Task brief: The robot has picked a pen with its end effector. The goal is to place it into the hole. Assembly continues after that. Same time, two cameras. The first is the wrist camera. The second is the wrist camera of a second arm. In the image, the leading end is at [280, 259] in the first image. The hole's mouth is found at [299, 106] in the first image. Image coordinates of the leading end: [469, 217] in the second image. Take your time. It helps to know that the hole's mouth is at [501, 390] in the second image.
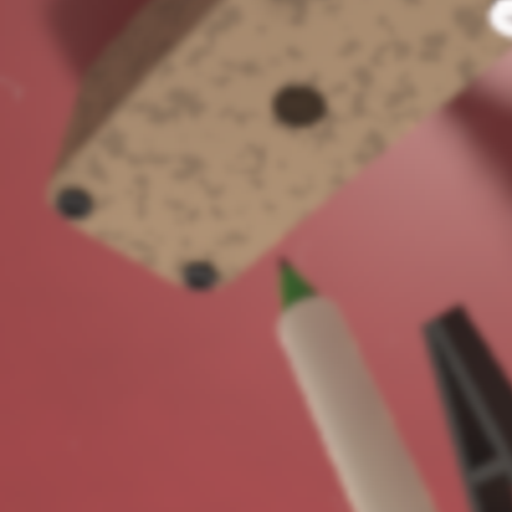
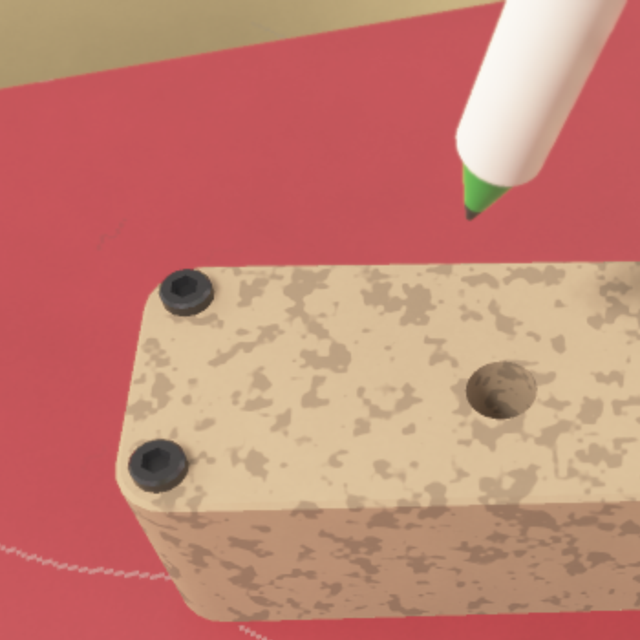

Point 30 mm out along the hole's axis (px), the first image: [283, 239]
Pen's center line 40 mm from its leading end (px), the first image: [375, 466]
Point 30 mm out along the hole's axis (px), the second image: [487, 221]
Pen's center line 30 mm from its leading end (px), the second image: [549, 38]
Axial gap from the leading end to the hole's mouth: 31.9 mm
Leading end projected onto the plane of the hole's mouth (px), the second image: [487, 397]
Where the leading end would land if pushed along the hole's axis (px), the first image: [298, 116]
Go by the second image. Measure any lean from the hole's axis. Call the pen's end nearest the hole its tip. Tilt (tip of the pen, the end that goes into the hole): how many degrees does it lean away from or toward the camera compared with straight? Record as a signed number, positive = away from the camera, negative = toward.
15°
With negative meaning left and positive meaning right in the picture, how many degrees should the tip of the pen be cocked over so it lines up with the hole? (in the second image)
15°
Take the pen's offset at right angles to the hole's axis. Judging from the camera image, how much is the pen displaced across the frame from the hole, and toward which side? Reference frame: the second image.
1.8 mm toward the left
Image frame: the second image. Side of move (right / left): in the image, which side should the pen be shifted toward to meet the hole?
Right
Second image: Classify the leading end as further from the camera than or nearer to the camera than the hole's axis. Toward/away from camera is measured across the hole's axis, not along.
Nearer
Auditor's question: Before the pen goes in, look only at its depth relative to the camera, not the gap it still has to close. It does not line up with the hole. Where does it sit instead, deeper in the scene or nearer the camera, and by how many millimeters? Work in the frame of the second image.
Nearer the camera, 1.0 mm
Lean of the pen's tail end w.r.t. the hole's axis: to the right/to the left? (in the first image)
Right
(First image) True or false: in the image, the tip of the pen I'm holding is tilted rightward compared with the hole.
False
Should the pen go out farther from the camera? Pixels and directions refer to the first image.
No
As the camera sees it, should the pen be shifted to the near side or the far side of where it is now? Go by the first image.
the near side
